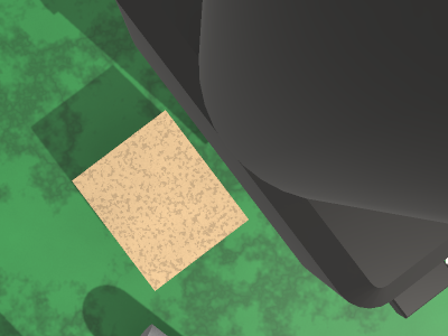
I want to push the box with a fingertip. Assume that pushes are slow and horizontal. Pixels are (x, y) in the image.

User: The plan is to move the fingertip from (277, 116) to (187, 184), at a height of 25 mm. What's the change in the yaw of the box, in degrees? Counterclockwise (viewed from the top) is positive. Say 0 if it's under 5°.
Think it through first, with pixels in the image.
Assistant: In the image, it goes mostly left.
The center of mass is at (162, 198).
The push's line passes through the center of mass.
Pushing left, through the center of mass, slides it with almost no turn.
Answer: 0
